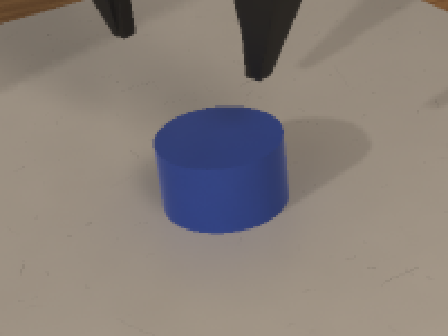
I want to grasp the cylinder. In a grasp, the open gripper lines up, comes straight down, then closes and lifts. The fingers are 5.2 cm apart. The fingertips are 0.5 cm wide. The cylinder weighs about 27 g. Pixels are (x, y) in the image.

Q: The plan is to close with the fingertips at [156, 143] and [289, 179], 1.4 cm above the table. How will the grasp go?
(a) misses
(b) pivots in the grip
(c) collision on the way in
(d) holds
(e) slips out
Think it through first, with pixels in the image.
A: Way in: clear.
The fingers overlap it by 0.9 cm from their tips.
Width at the pads: 4.0 cm
Once gripped, the pads press on it head-on.
Weight: about 27 g
Center of mass: [222, 167], 0.1 cm horizontally from the middle of where it's gripped
The pads can hold that.
Answer: d
